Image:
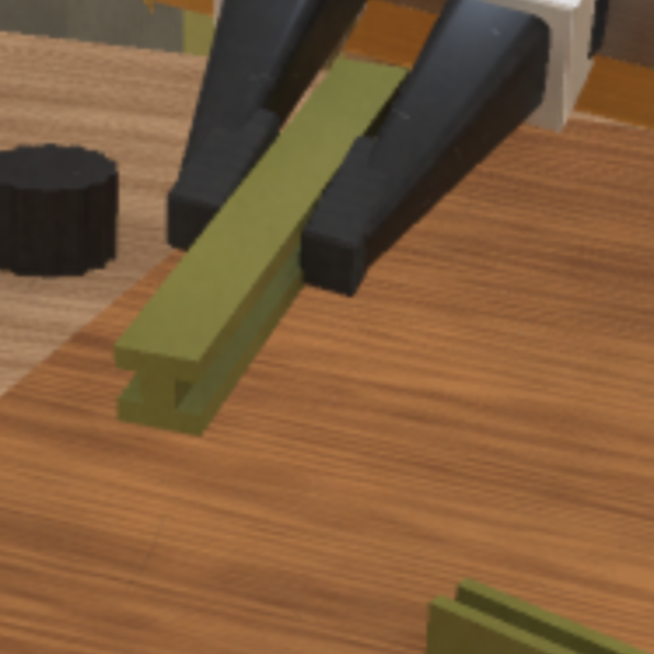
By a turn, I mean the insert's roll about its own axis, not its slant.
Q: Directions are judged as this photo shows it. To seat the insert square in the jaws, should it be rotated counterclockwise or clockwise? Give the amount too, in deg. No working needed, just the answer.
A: 6° clockwise
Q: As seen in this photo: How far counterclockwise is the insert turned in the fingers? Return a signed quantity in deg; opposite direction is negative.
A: 6
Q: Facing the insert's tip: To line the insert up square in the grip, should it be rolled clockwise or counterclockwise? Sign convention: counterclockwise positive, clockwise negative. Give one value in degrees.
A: -6
